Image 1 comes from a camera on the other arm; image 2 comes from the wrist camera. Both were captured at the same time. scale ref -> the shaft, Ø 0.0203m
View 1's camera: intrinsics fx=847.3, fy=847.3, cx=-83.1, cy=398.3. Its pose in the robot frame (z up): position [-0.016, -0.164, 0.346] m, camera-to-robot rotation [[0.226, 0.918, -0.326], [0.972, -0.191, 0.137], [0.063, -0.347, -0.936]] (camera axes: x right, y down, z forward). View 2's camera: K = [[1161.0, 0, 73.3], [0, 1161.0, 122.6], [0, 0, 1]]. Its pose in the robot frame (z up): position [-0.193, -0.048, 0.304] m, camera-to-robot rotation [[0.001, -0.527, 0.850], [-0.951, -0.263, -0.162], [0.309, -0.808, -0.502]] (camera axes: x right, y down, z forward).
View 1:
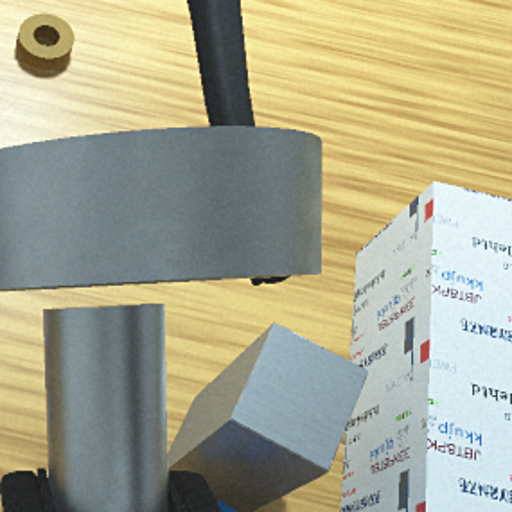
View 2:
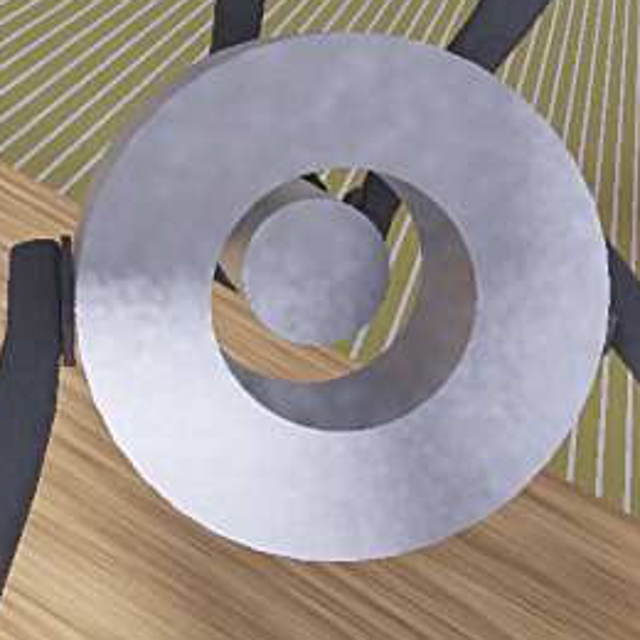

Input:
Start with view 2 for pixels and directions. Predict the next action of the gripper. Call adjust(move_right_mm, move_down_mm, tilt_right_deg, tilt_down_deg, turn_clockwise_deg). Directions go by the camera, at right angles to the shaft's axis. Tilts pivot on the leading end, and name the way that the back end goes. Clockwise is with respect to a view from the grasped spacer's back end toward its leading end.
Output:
adjust(2.3, 1.3, 0, 0, 0)
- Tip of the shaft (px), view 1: (102, 306)
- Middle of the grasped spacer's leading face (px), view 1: (117, 285)
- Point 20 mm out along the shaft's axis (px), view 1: (99, 186)
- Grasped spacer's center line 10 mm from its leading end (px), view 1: (116, 225)
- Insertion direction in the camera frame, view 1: [0.05, 0.99, 0.11]
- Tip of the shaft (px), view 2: (316, 272)
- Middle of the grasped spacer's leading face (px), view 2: (305, 267)
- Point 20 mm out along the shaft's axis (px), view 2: (354, 306)
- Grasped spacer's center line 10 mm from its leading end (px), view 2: (323, 283)
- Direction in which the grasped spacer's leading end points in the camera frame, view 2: [-0.02, -0.07, 1.00]
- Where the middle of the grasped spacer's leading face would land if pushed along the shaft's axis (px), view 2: (300, 262)
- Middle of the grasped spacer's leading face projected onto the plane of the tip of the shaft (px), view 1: (118, 305)

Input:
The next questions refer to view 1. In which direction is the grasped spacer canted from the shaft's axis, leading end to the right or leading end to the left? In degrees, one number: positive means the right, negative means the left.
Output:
0
